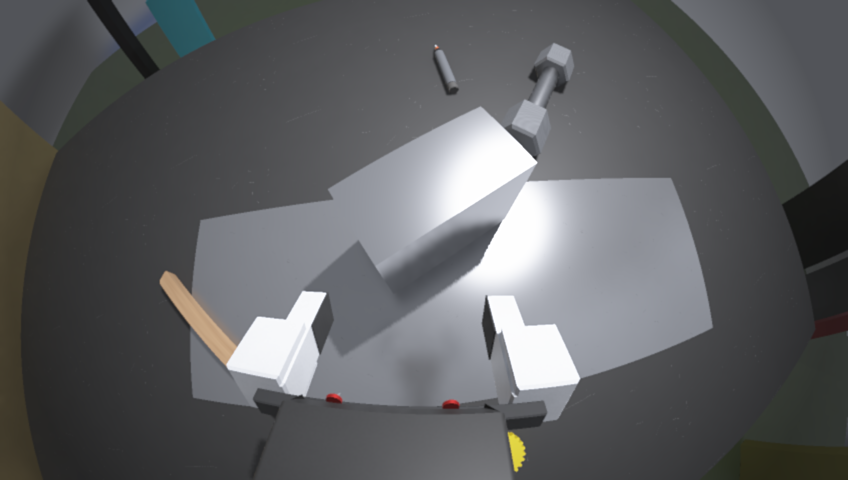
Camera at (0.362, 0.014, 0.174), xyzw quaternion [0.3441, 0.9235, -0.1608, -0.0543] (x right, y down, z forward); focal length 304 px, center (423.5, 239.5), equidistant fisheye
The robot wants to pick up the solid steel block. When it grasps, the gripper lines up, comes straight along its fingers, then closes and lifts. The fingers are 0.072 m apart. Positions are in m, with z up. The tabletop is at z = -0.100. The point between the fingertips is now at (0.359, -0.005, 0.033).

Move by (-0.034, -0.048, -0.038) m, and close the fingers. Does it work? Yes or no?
No

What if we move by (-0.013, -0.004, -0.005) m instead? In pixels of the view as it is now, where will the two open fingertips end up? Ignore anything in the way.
(349, 285) and (494, 287)

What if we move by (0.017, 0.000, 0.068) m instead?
(219, 308) and (484, 324)

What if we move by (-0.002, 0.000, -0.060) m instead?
(361, 315) and (469, 317)

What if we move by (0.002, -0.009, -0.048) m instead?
(343, 307) and (457, 310)
